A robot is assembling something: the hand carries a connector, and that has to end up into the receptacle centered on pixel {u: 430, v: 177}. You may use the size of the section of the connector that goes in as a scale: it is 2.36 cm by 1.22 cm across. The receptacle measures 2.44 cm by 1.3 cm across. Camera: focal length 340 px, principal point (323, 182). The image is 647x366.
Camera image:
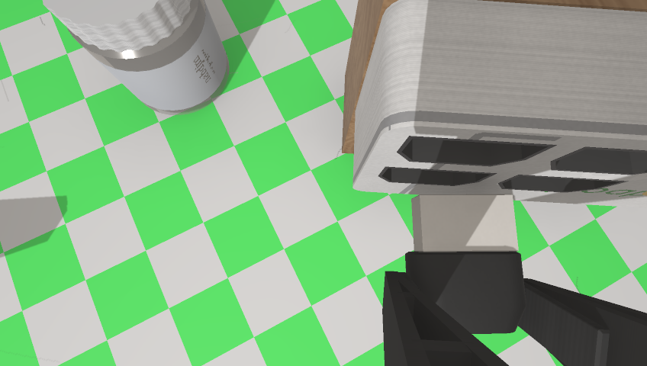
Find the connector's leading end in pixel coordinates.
(456, 197)

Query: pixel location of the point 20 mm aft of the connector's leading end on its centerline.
(462, 274)

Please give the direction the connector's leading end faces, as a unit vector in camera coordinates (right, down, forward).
[-0.01, -0.98, 0.19]

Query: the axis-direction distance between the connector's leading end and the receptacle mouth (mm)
3.5

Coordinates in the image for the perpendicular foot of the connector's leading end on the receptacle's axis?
(430, 191)

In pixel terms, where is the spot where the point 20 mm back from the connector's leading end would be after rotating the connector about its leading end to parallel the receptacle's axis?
(458, 274)

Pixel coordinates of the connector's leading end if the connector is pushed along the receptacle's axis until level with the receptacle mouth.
(455, 184)

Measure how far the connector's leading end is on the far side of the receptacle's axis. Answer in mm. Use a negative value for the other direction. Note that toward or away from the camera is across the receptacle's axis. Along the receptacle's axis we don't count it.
8.8

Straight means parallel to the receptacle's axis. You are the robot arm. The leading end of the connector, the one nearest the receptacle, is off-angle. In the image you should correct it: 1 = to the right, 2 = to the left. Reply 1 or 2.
1

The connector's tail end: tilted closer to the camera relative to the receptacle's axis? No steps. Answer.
no
